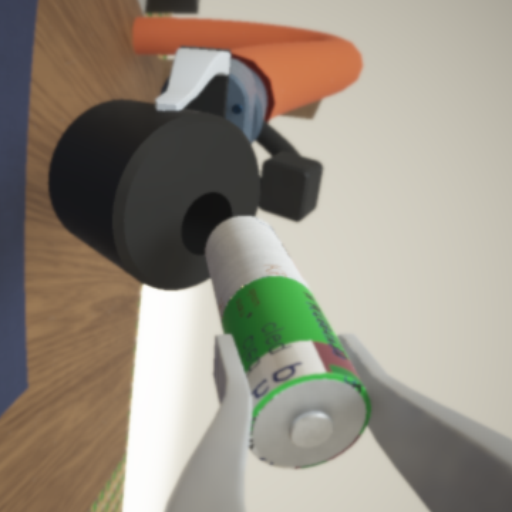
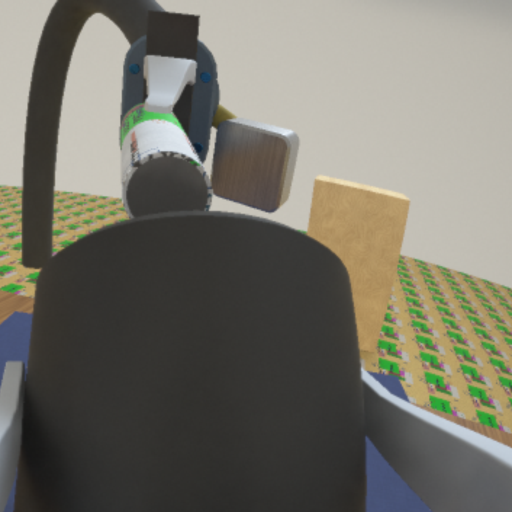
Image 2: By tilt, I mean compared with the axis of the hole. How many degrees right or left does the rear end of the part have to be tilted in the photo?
4° right.

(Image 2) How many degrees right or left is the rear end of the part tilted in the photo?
4° left.

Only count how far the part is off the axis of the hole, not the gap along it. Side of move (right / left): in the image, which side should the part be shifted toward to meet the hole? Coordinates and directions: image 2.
Left

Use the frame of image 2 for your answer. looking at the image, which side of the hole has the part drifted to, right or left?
right

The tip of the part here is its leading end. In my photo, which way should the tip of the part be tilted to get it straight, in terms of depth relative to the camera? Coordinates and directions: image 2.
Away from the camera

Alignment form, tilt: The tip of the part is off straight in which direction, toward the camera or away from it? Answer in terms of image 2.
The tip is off straight by 34° toward the camera.

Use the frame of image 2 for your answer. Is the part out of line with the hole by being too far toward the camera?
No

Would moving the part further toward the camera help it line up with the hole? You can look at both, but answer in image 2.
Yes
